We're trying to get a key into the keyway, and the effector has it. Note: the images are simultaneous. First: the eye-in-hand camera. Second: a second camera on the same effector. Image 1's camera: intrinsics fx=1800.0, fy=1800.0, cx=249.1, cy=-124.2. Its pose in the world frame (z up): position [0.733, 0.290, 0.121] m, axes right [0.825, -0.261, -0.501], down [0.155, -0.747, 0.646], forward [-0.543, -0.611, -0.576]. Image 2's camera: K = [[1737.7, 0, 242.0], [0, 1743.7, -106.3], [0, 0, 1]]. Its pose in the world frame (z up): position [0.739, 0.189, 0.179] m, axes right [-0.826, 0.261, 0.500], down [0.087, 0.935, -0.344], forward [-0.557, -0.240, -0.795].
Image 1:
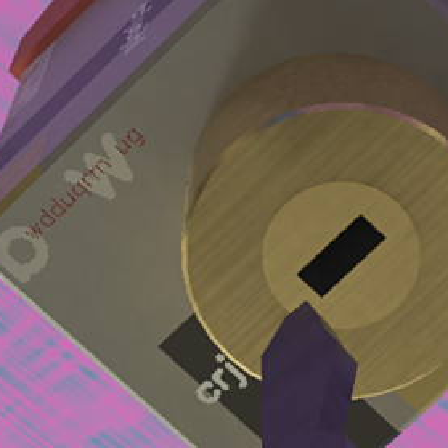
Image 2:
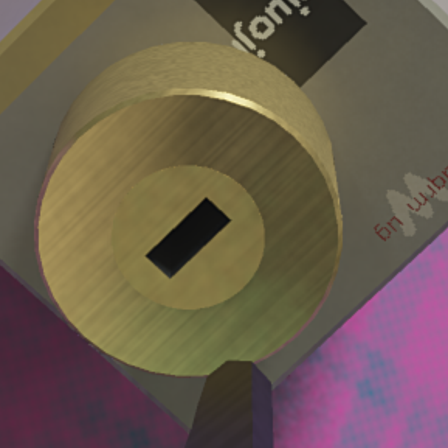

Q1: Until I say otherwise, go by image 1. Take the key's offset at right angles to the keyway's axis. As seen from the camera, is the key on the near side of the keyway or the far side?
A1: near
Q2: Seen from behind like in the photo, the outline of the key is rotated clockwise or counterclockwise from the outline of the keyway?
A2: clockwise
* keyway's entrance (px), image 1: [341, 256]
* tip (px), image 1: [305, 319]
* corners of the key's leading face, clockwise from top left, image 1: [285, 316], [306, 299], [326, 321], [305, 338]
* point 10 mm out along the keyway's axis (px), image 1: [347, 313]
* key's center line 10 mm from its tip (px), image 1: [310, 391]
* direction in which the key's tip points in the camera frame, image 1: [0.00, -0.22, 0.98]
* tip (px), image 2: [227, 378]
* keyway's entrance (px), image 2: [188, 237]
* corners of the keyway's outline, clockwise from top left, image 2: [144, 255], [206, 196], [232, 220], [170, 279]
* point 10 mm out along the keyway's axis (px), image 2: [184, 292]
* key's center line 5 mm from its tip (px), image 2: [226, 413]
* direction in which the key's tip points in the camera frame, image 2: [0.00, -0.22, 0.98]
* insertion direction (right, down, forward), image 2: [0.00, -0.22, 0.98]
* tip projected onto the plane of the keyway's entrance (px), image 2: [229, 274]
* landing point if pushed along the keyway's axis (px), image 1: [299, 218]
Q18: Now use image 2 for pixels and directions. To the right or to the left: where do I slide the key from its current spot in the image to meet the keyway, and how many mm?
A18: To the left, 3 mm
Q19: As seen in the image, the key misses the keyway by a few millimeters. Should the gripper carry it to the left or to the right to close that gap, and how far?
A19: To the left, 3 mm
